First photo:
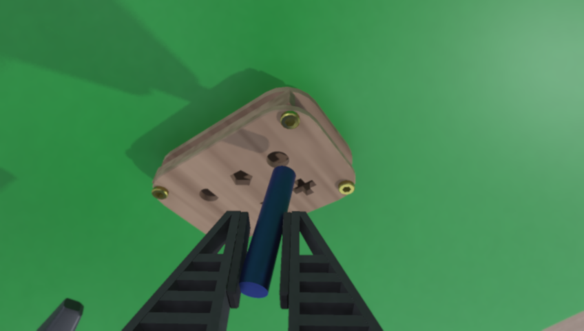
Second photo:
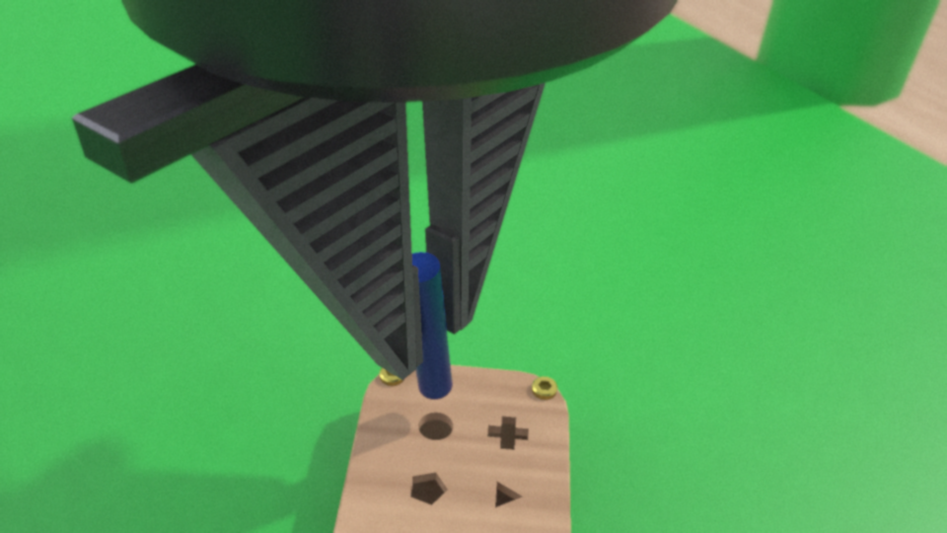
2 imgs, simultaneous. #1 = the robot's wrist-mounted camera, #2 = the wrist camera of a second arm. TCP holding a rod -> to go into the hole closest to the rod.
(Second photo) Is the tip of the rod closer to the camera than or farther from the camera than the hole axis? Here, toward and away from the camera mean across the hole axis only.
Farther
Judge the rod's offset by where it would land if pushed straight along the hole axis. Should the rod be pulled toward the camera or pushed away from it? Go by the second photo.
pulled
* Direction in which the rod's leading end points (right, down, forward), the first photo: [0.17, -0.68, 0.72]
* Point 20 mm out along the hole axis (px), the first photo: (274,207)
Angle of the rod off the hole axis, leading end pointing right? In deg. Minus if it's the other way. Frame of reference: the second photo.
5
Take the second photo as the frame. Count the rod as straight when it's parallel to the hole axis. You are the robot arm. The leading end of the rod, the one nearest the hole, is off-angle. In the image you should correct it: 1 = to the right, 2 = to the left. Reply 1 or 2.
2
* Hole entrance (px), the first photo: (277,160)
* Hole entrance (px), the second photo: (435,426)
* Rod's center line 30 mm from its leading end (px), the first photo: (260,261)
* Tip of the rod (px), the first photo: (284,174)
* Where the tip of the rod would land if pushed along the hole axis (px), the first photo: (285,154)
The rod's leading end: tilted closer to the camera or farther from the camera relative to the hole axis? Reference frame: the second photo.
Farther
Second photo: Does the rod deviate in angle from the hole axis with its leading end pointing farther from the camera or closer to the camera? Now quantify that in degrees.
Farther, 7°
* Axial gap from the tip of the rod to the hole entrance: 9.3 mm
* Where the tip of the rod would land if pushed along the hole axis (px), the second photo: (434,413)
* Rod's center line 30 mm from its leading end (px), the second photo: (423,293)
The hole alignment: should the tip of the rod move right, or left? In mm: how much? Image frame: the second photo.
Right, 0.4 mm
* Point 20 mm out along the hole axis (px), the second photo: (438,363)
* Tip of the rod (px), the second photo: (435,385)
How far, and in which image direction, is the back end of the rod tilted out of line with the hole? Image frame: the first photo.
9° to the left
